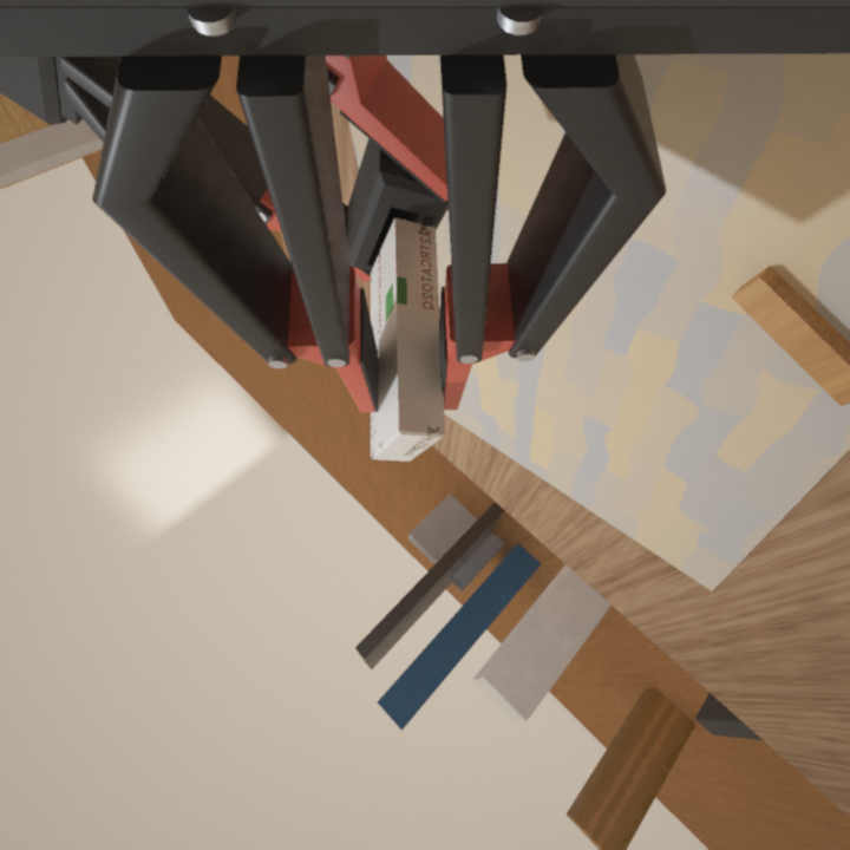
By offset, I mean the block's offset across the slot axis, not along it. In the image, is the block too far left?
No

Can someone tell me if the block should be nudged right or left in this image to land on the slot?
It should be nudged left.

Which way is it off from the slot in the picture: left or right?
Right

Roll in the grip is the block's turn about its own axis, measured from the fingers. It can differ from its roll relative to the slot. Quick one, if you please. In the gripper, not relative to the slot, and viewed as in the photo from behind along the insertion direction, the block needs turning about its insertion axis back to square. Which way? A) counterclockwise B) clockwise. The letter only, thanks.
A
